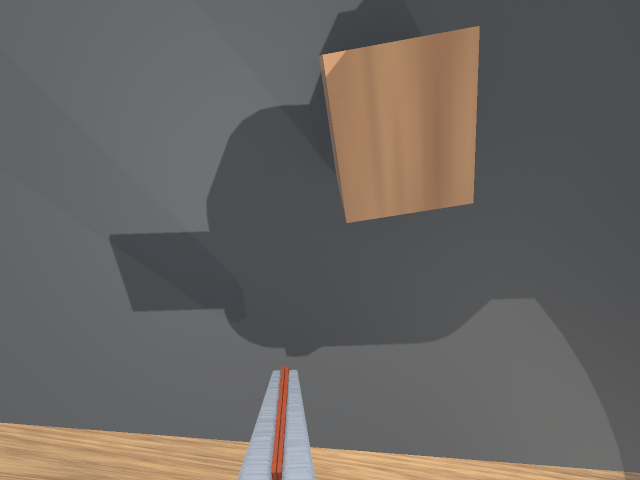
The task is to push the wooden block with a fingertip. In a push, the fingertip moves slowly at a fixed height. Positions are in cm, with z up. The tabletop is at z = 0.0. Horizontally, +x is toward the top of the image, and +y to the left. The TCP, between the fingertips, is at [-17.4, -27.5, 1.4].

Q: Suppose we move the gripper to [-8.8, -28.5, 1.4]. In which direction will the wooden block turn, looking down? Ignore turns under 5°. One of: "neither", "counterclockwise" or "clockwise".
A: clockwise

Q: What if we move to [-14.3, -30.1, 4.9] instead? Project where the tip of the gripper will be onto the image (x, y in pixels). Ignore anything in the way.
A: [433, 425]

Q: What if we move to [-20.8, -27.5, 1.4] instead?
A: [291, 458]

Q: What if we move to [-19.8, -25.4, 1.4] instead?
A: [224, 439]

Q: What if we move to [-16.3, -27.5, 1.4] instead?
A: [285, 354]

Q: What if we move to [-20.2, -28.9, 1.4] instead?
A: [336, 446]

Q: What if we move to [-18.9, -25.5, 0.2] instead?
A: [233, 388]

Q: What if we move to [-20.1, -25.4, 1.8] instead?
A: [224, 457]
